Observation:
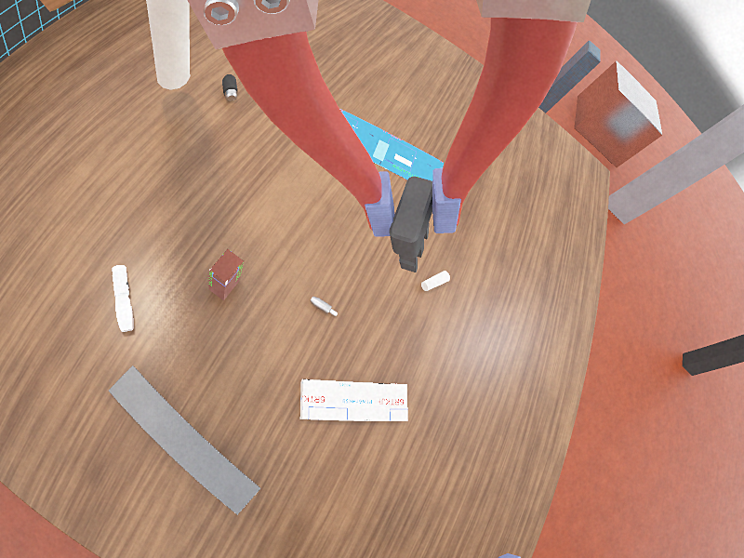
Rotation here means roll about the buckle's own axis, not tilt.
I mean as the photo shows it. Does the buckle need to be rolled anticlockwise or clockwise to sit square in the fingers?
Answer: Anticlockwise
